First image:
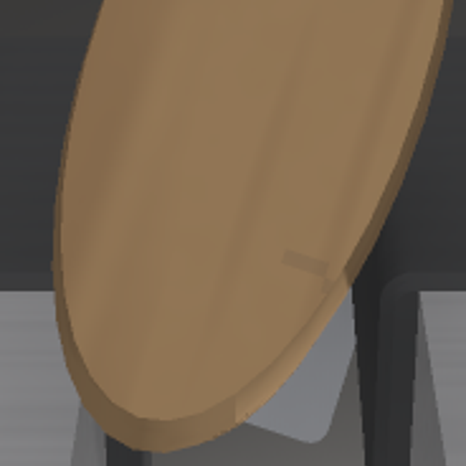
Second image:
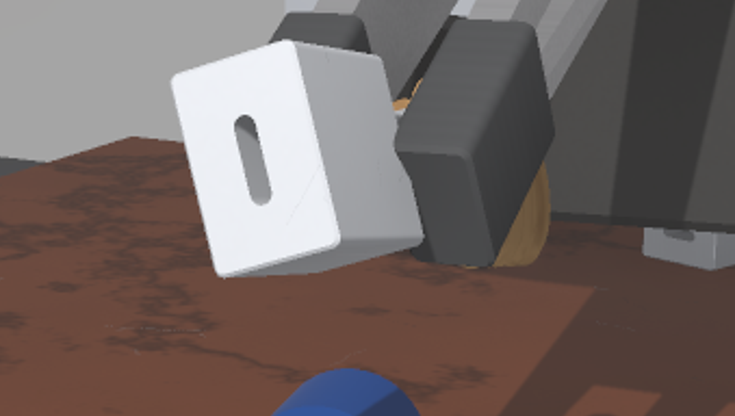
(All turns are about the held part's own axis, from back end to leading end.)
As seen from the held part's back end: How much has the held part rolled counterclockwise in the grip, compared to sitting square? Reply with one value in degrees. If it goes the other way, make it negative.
-18
